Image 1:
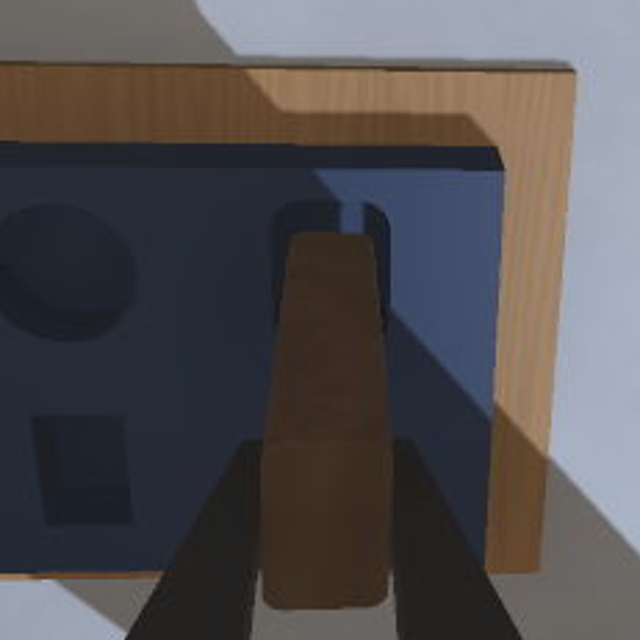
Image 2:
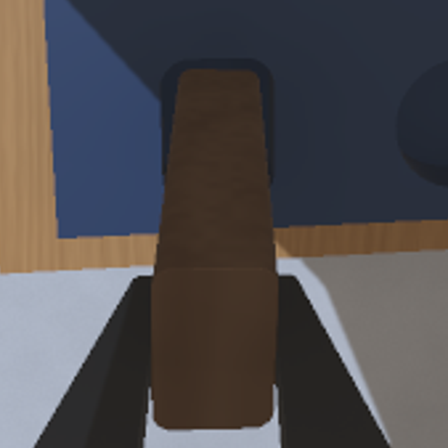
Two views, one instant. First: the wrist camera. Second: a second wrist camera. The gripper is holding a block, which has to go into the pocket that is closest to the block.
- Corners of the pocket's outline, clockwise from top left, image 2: (159, 59), (274, 57), (274, 200), (163, 205)
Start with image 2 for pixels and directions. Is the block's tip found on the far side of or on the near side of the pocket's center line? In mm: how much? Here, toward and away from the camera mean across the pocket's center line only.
2.4 mm to the near side
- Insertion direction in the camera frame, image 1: [-0.05, -0.35, 0.93]
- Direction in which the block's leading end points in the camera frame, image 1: [-0.10, -0.30, 0.95]
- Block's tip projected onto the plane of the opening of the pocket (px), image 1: (331, 285)
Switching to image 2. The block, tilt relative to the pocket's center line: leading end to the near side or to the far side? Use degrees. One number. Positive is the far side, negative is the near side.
-3
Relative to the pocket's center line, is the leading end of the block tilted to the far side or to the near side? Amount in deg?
3° to the near side
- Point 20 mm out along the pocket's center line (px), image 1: (325, 319)
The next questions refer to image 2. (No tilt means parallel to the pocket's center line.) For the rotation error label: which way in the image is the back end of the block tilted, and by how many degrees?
Left, 3°
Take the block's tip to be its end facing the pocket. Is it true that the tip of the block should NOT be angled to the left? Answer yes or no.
no
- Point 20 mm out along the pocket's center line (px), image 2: (222, 166)
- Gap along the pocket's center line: 2.5 mm
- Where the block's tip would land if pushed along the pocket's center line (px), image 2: (218, 122)
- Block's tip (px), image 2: (218, 126)
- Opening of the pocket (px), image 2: (218, 132)
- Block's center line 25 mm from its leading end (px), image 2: (217, 176)
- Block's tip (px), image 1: (330, 290)
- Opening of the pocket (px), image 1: (330, 275)
